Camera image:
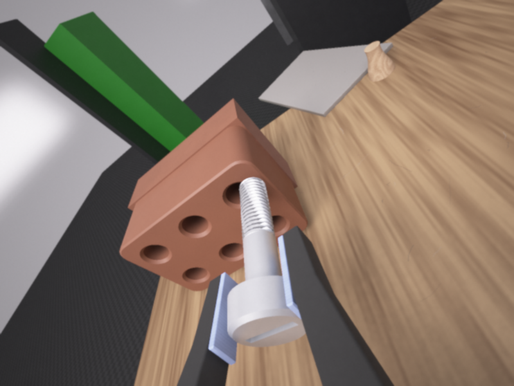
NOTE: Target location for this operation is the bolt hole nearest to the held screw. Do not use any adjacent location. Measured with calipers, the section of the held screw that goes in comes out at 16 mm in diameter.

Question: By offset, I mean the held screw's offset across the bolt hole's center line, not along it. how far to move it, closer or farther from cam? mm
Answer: farther, 7.4 mm
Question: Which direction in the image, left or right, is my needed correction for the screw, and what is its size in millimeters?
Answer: Left, 8.4 mm
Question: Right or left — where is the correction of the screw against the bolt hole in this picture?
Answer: Left
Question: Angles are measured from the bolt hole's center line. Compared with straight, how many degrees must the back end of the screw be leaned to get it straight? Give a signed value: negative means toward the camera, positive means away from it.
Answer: -2°
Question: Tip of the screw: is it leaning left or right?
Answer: Right.
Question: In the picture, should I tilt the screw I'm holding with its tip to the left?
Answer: Yes
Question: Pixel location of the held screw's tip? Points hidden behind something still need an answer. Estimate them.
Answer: (252, 187)
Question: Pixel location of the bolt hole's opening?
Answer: (239, 195)
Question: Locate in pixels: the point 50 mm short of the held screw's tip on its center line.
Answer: (261, 259)
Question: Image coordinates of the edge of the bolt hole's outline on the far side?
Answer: (241, 206)
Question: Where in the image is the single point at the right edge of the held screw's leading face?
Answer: (264, 185)
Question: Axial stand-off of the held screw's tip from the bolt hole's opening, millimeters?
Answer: 3.4 mm
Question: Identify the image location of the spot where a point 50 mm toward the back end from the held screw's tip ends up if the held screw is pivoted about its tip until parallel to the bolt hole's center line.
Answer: (267, 256)
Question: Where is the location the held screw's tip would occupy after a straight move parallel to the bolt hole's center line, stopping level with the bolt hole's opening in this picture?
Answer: (251, 183)
